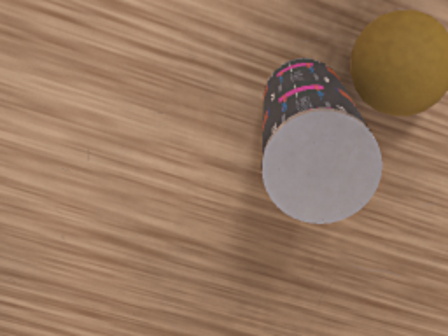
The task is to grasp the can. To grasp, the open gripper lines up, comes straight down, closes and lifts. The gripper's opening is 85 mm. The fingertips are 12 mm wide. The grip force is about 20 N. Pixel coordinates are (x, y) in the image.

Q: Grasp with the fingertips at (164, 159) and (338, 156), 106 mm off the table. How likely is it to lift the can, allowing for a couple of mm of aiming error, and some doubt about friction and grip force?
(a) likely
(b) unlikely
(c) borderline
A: b
